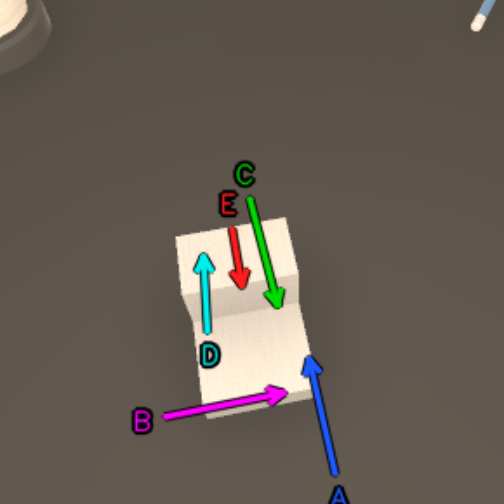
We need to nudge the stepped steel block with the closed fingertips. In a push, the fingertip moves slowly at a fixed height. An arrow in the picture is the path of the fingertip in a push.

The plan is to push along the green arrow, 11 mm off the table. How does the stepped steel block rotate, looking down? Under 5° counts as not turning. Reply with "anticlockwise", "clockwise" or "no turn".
clockwise
